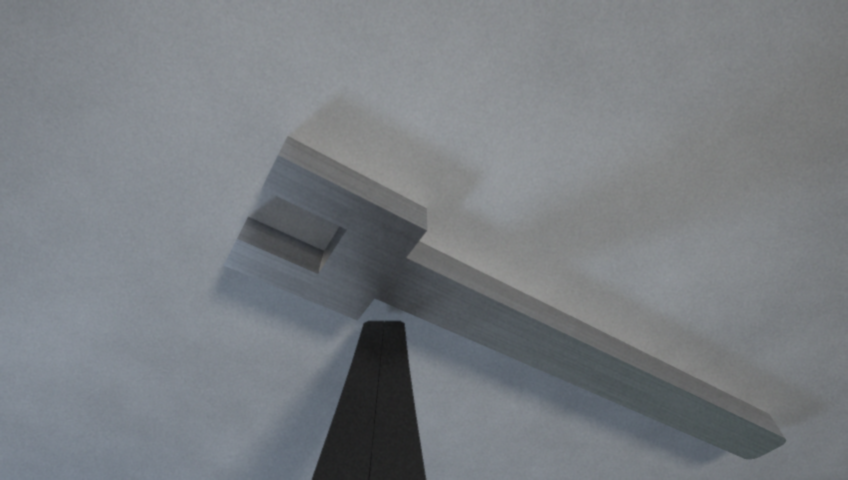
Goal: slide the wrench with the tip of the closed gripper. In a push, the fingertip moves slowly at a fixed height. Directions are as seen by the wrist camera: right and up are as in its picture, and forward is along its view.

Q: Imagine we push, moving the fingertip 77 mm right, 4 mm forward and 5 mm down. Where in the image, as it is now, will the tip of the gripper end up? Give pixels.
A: (632, 338)

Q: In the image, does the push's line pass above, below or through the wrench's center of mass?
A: Through it

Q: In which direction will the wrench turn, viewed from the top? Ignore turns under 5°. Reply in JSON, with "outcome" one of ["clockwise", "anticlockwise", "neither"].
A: {"outcome": "neither"}

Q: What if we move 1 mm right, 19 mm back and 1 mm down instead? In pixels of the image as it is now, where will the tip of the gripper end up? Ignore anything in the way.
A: (382, 341)

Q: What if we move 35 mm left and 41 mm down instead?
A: (271, 461)
